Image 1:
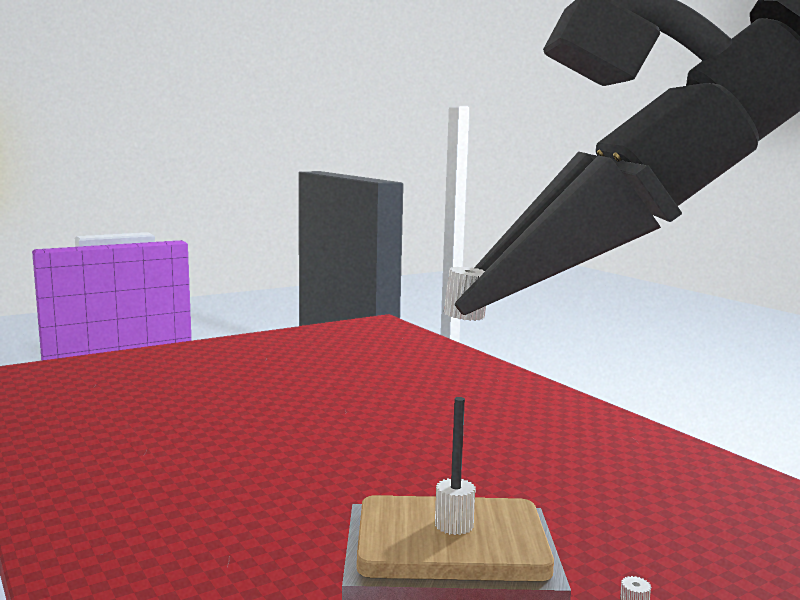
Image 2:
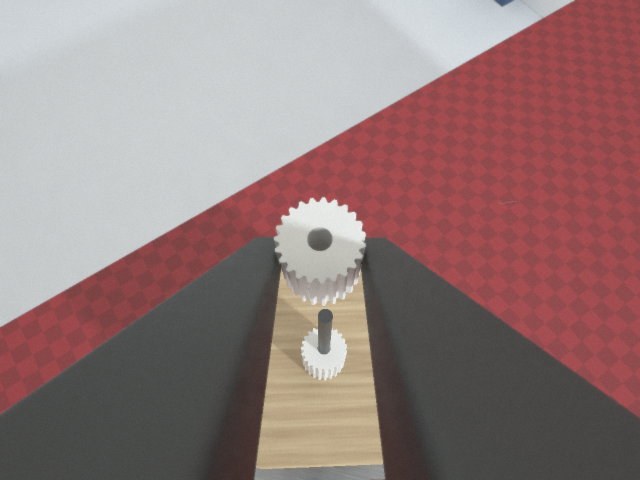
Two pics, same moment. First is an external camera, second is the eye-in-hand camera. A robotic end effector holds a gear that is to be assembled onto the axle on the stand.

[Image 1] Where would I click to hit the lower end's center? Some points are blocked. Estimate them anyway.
[464, 314]

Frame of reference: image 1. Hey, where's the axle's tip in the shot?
[459, 398]

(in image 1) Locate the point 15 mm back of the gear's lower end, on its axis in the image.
[468, 284]

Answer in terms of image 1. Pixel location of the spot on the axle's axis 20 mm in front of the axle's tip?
[461, 360]

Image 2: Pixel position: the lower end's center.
[321, 268]

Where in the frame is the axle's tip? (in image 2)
[325, 316]

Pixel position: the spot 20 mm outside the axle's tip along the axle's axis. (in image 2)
[326, 296]

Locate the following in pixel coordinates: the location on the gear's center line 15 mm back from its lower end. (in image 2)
[320, 248]

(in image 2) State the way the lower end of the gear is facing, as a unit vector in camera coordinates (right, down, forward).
[0.02, 0.35, 0.94]

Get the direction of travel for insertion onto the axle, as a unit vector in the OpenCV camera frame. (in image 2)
[0.00, 0.44, 0.90]

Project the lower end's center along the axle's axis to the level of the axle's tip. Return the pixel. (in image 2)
[320, 316]

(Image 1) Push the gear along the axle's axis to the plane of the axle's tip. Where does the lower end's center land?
[460, 399]

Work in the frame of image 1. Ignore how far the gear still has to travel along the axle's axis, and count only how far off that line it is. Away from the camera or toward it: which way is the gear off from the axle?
toward

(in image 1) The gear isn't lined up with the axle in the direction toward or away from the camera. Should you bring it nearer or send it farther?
Farther

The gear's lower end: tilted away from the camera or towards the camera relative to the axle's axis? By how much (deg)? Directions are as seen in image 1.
1° away

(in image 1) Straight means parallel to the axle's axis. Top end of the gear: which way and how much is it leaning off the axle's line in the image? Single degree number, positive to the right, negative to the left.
6°
